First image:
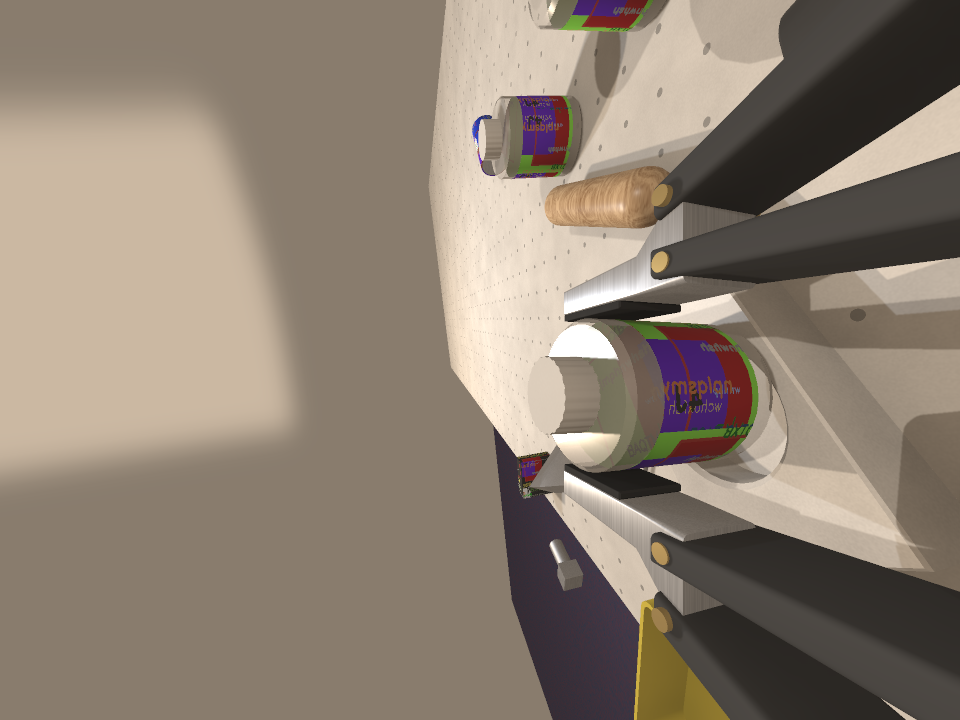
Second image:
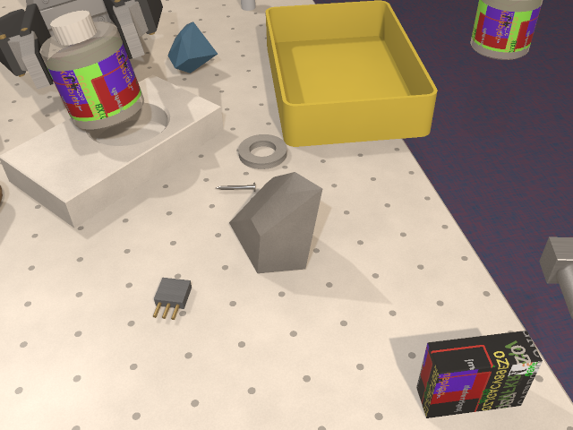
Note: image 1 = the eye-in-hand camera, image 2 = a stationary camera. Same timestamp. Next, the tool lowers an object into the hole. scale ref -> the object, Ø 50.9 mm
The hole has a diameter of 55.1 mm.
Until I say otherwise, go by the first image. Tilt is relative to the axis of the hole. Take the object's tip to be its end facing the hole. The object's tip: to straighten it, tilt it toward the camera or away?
Toward, by 9°.

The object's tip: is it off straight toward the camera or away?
Away, by 9°.

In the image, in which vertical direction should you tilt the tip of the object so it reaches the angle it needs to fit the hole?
Up

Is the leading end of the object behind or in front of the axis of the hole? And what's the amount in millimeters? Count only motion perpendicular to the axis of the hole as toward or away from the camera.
in front, 7.3 mm

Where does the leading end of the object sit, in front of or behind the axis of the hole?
in front
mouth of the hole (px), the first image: (709, 413)
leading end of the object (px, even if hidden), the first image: (701, 391)
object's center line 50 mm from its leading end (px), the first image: (590, 394)
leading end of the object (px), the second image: (109, 112)
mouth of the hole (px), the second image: (128, 120)
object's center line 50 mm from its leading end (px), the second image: (81, 44)
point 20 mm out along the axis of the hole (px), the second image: (122, 96)
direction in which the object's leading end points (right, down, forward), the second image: [0.19, 0.77, 0.62]
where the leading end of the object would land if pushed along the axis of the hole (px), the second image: (112, 120)
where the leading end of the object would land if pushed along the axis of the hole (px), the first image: (717, 388)
